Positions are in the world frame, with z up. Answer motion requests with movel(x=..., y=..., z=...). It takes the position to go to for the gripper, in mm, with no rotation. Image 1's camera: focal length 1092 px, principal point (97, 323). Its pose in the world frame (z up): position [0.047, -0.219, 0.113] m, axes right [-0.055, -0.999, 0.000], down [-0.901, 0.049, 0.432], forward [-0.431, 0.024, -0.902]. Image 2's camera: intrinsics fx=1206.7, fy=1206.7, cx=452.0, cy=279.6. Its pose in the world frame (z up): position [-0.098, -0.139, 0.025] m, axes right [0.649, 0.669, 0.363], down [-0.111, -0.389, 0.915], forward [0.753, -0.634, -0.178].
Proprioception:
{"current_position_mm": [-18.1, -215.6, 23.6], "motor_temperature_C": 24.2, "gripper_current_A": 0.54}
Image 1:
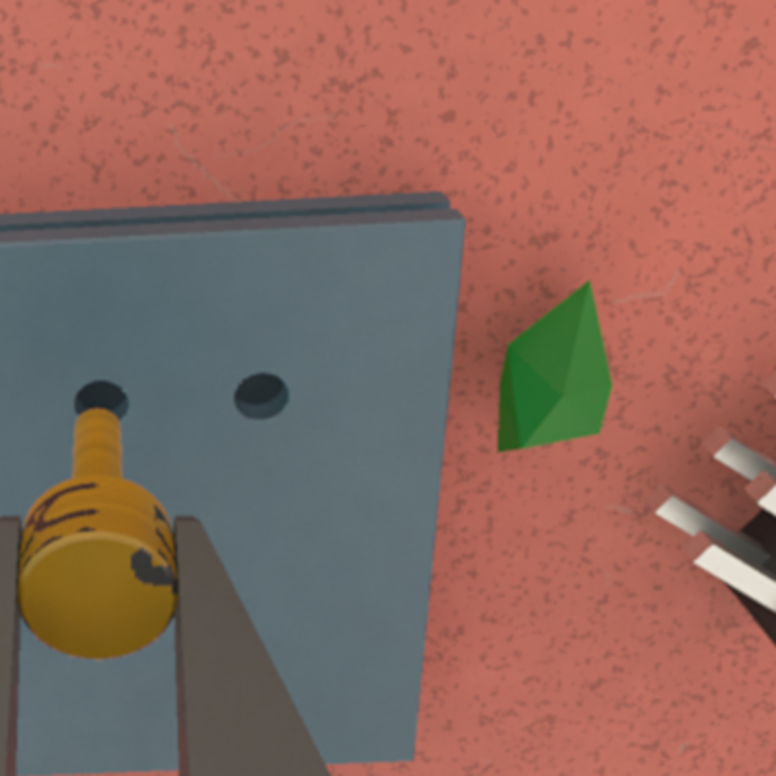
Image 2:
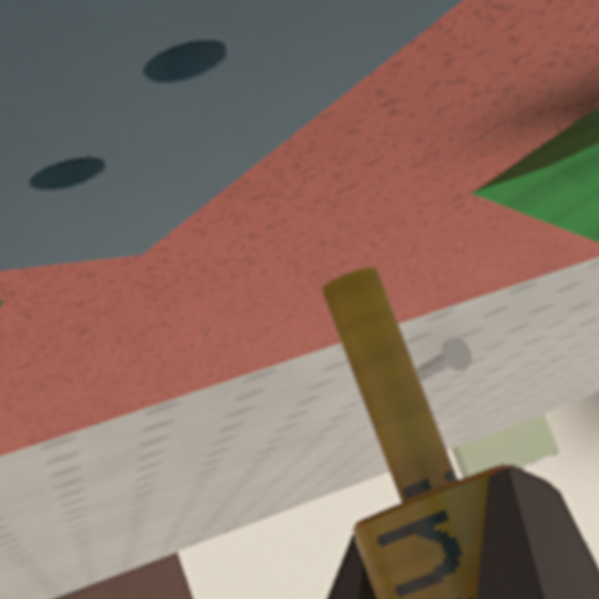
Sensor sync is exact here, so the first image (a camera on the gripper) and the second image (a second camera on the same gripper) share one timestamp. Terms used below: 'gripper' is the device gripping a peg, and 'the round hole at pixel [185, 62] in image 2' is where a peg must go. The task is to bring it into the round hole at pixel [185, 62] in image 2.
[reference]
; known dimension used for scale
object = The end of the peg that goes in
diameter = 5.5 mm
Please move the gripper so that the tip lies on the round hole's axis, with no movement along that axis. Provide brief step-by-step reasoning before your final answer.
Now at [-18.1, -215.6, 23.6]
Move by [-9.5, 0.0, 0.0]
x: -18.1 - 9.5 = -27.6
y: -215.6 + 0.0 = -215.6
z: 23.6 + 0.0 = 23.6
Answer: movel(x=-27.6, y=-215.6, z=23.6)
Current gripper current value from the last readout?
0.54 A
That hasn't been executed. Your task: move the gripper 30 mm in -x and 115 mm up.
movel(x=-48.1, y=-215.6, z=138.6)
